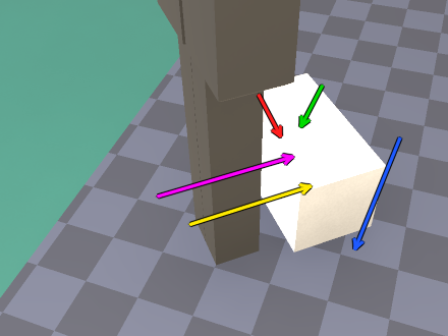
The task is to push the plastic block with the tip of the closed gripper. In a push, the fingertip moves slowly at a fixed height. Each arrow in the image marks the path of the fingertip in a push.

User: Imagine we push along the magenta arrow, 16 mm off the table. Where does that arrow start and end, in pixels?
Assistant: From (158, 196) to (292, 157)

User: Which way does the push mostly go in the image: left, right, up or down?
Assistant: right

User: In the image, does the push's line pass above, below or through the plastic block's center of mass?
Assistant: Through it

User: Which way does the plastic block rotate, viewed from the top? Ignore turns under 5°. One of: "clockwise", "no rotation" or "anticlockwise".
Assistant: no rotation
